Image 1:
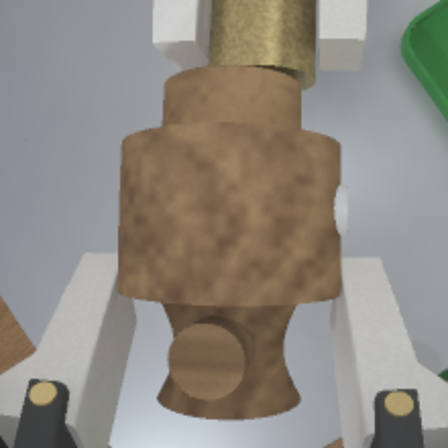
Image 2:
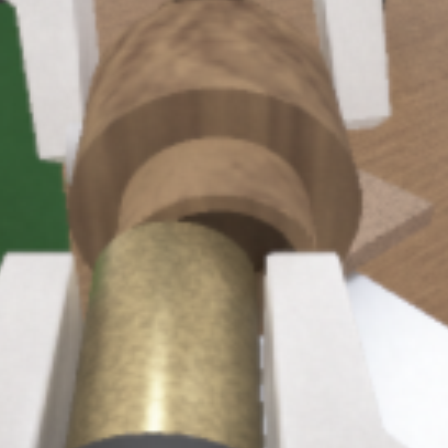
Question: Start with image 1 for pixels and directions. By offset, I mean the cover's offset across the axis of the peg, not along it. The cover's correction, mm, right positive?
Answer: 6.2 mm
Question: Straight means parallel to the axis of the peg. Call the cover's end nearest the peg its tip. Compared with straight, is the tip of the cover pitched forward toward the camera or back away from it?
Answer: The tip is pitched back away from the camera.
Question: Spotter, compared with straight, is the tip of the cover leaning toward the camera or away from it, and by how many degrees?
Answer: Away from the camera, 2°
